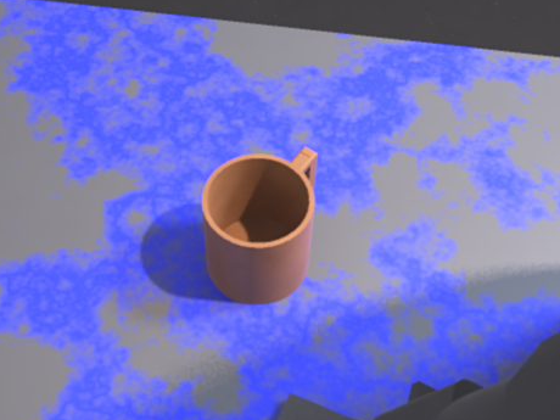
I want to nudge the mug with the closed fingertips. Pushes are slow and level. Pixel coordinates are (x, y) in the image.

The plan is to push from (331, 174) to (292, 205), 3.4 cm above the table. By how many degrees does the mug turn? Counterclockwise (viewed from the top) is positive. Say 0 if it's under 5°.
0
